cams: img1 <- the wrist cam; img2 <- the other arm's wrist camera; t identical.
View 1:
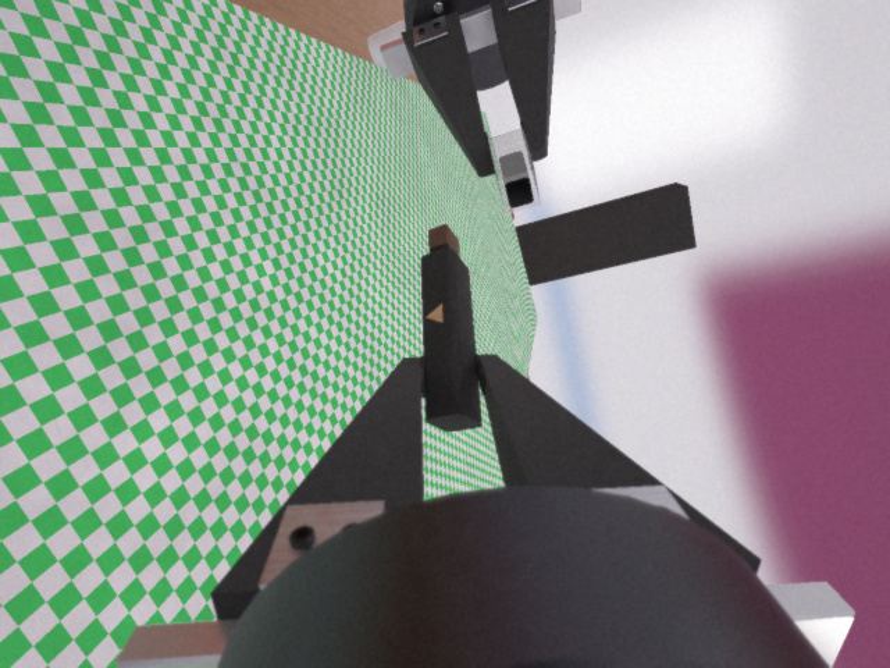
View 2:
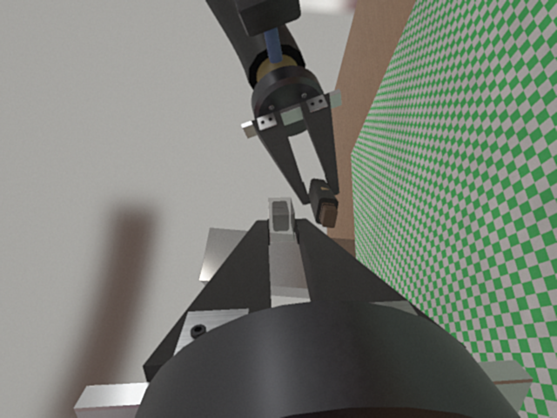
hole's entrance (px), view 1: (519, 193)
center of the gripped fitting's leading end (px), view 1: (443, 235)
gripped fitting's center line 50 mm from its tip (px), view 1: (450, 345)
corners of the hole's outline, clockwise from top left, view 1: (504, 183), (529, 176), (534, 202), (510, 209)
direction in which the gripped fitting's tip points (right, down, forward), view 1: [-0.05, -0.90, 0.44]
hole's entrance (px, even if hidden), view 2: (279, 211)
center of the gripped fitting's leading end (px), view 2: (330, 219)
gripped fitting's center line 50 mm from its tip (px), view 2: (320, 198)
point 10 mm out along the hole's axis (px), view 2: (278, 205)
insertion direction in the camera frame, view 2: [0.05, 0.38, -0.92]
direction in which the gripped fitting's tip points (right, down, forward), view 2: [-0.01, 0.31, -0.95]
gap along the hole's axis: 2 mm
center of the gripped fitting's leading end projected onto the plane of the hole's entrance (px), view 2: (330, 220)
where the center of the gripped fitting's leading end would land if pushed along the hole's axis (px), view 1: (443, 230)
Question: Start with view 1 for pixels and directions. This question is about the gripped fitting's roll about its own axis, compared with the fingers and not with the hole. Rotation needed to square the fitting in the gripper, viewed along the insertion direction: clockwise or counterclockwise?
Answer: Clockwise
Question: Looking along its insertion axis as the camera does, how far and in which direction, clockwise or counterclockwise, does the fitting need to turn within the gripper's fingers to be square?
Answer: It needs to turn 27° clockwise in the fingers.
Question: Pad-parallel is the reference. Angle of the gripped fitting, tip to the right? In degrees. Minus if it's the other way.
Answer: 0
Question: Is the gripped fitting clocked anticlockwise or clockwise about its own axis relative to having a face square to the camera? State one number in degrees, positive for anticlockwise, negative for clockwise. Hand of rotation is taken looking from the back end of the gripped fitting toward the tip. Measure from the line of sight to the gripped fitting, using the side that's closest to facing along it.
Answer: 23
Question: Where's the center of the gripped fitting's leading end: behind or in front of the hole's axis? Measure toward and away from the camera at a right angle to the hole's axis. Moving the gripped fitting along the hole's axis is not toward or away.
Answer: behind
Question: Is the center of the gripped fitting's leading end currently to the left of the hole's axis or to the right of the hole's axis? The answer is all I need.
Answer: left
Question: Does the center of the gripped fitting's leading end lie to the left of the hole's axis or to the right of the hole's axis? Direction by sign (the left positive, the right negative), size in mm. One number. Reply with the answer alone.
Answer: 32
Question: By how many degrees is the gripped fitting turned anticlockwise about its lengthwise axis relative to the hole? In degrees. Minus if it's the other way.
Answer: 9
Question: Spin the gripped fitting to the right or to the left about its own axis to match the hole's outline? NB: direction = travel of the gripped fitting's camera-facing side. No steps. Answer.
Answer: right
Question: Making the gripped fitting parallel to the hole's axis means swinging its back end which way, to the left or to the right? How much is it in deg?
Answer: right, 3°
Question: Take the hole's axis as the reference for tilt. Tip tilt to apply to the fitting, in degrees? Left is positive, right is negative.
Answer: +3°
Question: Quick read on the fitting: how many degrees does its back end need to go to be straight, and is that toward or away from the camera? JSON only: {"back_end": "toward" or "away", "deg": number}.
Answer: {"back_end": "toward", "deg": 5}
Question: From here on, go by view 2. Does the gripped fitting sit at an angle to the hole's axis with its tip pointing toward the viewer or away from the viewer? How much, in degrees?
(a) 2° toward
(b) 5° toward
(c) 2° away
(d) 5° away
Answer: b
